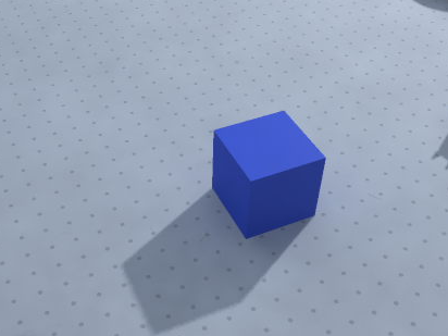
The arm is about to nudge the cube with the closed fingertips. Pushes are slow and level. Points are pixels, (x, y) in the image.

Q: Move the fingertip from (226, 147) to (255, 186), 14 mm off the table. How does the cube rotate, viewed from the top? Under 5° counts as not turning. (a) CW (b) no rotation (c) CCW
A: c
